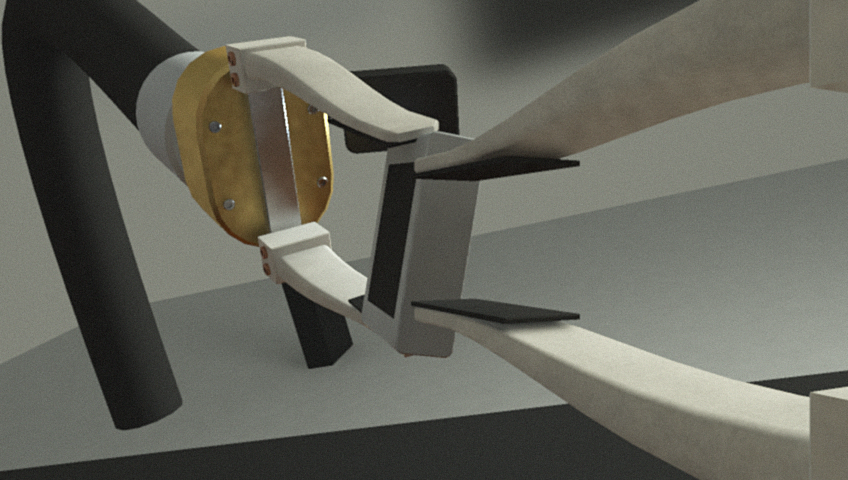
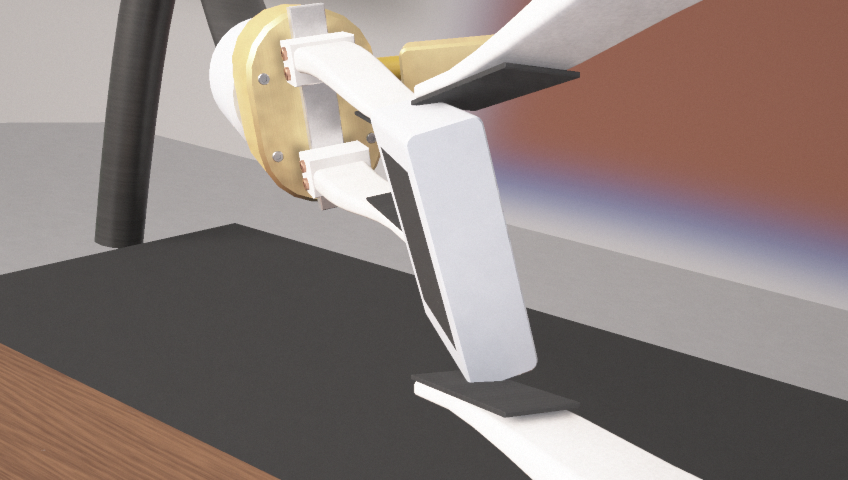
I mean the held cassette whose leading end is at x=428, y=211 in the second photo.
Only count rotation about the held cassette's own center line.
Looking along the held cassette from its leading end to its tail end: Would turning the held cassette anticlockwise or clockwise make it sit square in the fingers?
Anticlockwise
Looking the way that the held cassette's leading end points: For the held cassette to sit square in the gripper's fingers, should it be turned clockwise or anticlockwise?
Clockwise
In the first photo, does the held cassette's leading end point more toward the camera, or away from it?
Toward
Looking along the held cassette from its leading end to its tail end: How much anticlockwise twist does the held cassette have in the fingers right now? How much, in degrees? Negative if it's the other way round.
-19
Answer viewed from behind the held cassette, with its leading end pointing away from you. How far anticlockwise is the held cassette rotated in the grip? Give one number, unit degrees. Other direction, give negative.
19
